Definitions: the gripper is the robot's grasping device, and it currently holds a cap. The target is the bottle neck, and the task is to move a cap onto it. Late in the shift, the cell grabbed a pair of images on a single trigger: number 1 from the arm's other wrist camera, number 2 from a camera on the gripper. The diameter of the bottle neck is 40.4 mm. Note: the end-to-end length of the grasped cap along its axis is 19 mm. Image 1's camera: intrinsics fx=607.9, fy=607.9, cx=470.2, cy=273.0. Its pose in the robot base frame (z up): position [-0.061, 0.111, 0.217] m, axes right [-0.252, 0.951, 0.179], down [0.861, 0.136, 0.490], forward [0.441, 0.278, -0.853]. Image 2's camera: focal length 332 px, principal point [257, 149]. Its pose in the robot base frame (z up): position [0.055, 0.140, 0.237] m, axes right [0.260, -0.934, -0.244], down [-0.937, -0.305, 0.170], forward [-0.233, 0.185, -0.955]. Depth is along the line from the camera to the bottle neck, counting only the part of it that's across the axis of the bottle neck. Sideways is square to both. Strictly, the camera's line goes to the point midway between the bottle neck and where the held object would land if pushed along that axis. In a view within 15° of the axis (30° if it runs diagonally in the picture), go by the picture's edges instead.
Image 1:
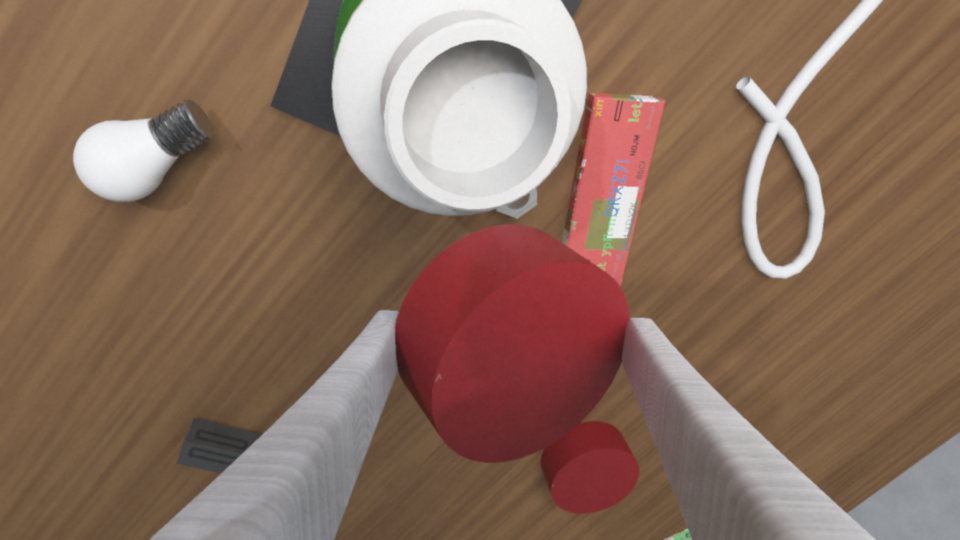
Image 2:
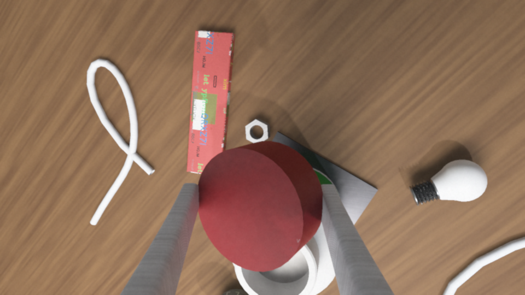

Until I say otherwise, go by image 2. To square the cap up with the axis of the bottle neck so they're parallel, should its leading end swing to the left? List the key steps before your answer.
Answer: Leading end at [270, 196]
10 mm back along its center line: [258, 203]
If it were straight, that would be at [265, 204]
The difference has a component of 7.1 px to the left
At about 2.59 px/mm, that's 7.1 / 2.59 = 2.7 mm
Its tail end leans asin(2.7 / 10) = 16° that way, so its leading end points to the right
Answer: Yes
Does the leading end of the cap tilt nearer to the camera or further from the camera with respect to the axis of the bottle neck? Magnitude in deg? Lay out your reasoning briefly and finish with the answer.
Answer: Leading end at [270, 196]
10 mm back along its center line: [258, 203]
If it were straight, that would be at [265, 204]
The difference has a component of 3.1 px further from the camera
At about 2.4 px/mm, that's 3.1 / 2.4 = 1.3 mm
Its tail end leans asin(1.3 / 10) = 7° that way, so its leading end points nearer to the camera
Answer: Nearer, 7°
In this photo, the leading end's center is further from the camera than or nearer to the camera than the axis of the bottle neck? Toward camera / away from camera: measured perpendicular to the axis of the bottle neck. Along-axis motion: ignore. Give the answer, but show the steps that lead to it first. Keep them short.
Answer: Image 2: leading end at [270, 196], bottle neck at [274, 269]
Image 1: leading end at [489, 321], bottle neck at [481, 123]
Let g be the gap along the axis, d the offset away from image 2's camera, and s the offset to the right in image 2
s ≈ -15.2 mm
In image 2 it looks -25.9 mm out along the axis: 0.53 g + 0.85 d + 0.07 s = -25.9
In image 1 it looks 35.9 mm out along the axis: 0.33 g - 0.51 d - 0.79 s = 35.9
Solving: g = 13.9 mm, d = -37.9 mm
Answer: Nearer
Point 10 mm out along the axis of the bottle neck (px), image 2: [269, 280]
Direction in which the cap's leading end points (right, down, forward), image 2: [0.53, -0.16, 0.83]
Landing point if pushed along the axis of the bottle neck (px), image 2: [277, 187]
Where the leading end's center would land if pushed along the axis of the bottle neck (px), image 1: [478, 289]
